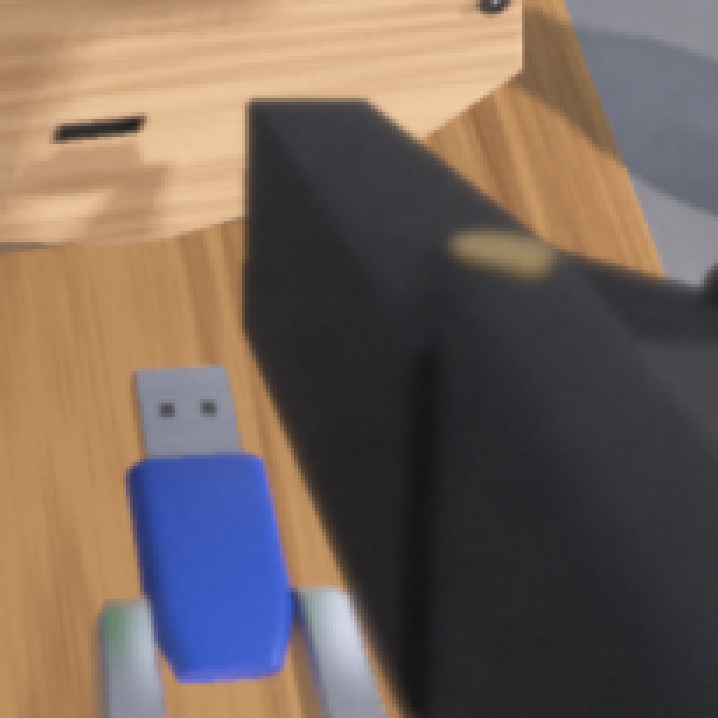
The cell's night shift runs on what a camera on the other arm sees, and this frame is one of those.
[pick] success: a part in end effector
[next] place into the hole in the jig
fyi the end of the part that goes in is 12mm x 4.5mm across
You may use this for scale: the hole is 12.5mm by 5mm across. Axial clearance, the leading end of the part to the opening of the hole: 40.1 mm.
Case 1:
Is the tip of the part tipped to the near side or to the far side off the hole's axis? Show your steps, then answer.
If it were straight, the part would be seen about 75° from end-on
It's seen about 65° from end-on
Its back end leans 75 - 65 = 10° to the near side, so its tip points to the far side
Final answer: Far side
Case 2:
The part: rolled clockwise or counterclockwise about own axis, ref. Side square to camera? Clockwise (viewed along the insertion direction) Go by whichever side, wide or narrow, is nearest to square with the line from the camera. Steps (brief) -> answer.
Across its tip, its midline runs from (130, 376) to (223, 372)
Square to the camera, that would run from (130, 381) to (223, 367)
So it's rolled about 14° clockwise
Final answer: Clockwise
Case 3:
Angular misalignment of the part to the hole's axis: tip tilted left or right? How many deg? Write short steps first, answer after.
Tip at (177, 374)
30 mm back along its center line: (220, 619)
If it were straight, that would be at (238, 625)
The difference has a component of 16.1 px left
At about 8.67 px/mm, that's 16.1 / 8.67 = 1.9 mm
Its back end leans asin(1.9 / 30) = 4° that way, so its tip points right
Final answer: Right, 4 degrees
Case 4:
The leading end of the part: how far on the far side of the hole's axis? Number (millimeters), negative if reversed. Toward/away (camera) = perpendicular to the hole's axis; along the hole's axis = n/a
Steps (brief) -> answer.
Tip at (177, 374), hole at (98, 128)
Gap along the axis ≈ 40.1 mm
Pushed straight in, it lands at (109, 96)
Its miss has a component of 29.3 px to the near side
Scale that way ≈ 2.98 px/mm
Offset = 29.3 / 2.98 = 9.8 mm
Final answer: -9.8
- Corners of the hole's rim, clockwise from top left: (59, 125), (143, 116), (137, 131), (55, 141)
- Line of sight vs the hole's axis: 65 degrees
